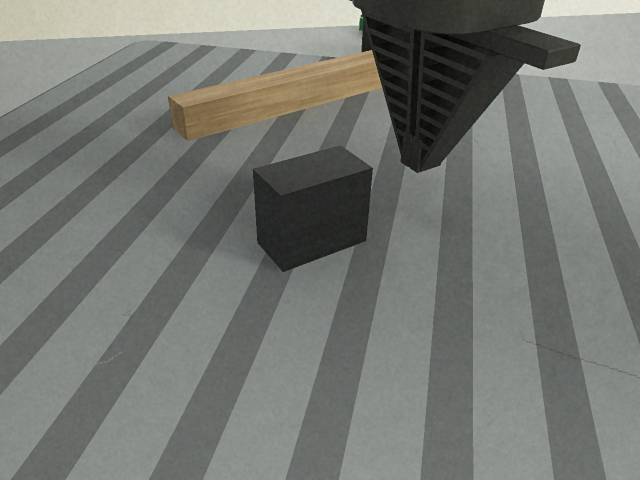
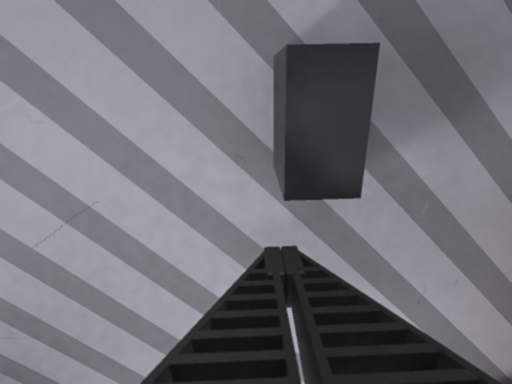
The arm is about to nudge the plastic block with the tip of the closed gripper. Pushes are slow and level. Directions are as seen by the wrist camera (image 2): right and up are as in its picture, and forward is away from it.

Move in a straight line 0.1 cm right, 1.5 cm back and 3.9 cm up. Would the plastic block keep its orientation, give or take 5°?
No

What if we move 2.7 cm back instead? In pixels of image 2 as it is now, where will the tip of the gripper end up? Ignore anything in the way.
(289, 286)

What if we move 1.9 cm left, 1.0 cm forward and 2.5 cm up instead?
(232, 194)

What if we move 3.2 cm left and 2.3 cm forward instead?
(206, 249)
